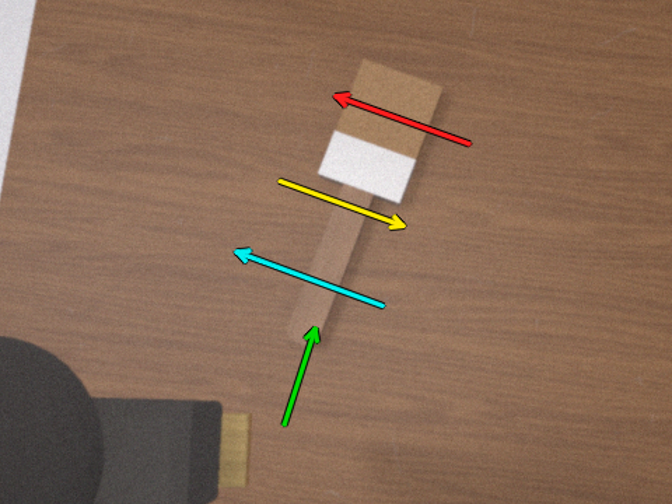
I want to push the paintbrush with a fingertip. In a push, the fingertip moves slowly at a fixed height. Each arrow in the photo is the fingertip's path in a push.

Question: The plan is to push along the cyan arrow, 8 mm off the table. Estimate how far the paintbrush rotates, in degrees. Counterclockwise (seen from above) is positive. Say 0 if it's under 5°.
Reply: -38
